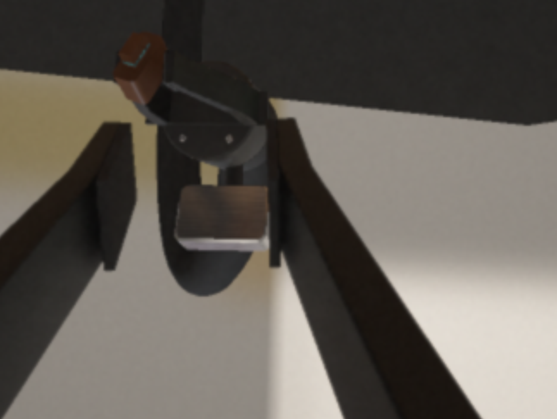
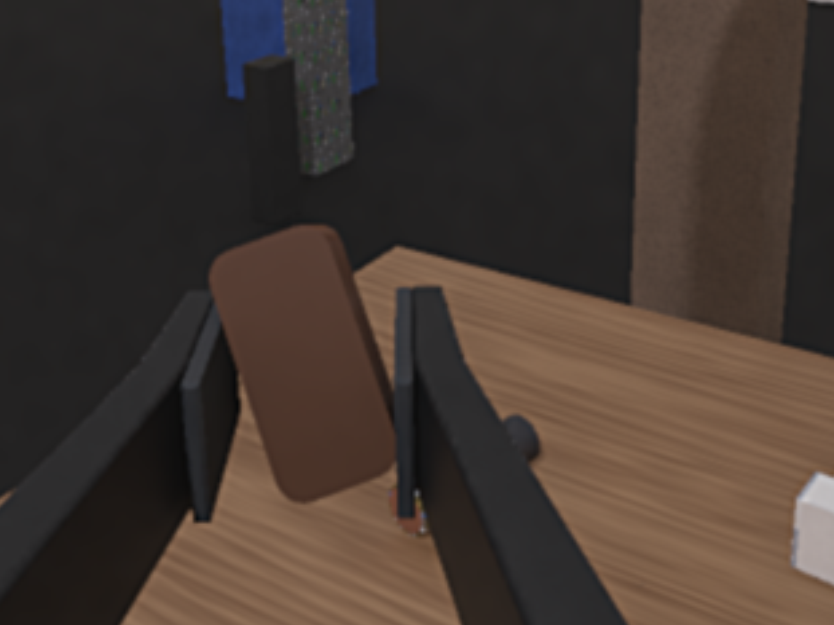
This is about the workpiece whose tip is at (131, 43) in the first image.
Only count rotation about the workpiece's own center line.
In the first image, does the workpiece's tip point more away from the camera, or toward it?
toward
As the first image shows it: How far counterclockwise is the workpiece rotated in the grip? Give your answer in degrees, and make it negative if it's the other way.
-18.6
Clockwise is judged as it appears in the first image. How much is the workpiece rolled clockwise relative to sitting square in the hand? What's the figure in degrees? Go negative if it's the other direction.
+18.6
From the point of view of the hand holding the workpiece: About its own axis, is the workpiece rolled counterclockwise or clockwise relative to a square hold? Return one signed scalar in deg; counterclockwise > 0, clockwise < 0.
+18.6
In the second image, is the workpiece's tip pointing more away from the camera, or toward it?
away
